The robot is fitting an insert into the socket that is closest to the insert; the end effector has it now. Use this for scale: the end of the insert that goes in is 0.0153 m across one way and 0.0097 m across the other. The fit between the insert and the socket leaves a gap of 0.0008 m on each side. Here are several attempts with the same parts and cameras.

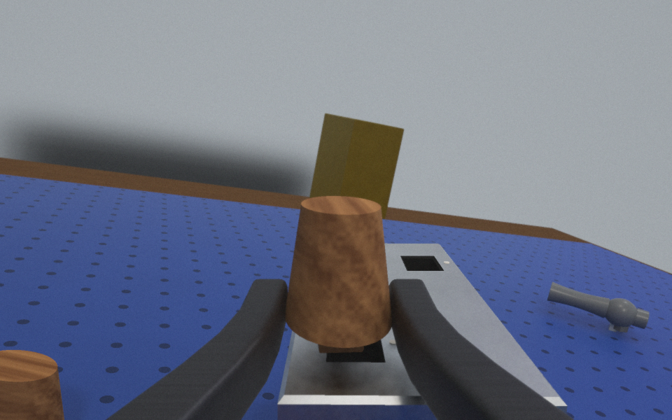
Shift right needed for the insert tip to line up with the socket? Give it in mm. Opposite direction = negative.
4.0
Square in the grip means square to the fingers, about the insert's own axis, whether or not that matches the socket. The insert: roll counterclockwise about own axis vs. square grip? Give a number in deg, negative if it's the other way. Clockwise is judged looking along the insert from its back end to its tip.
6.7
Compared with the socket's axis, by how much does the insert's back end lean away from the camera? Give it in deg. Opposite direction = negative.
0.8
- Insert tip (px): (337, 338)

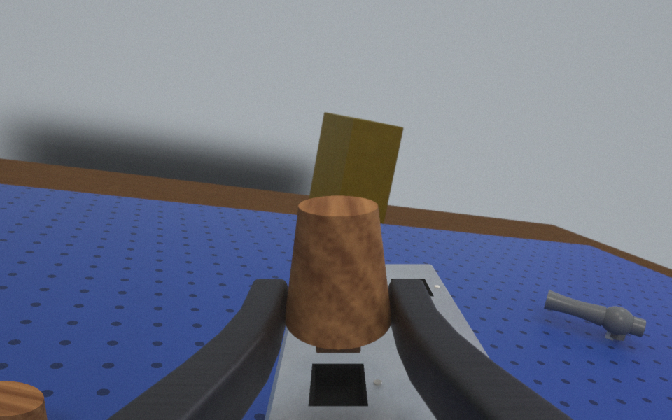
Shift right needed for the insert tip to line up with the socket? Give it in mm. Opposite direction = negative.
0.0
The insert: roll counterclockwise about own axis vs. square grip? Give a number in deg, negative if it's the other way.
0.0
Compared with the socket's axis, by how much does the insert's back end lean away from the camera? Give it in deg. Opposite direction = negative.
0.0
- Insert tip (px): (338, 337)
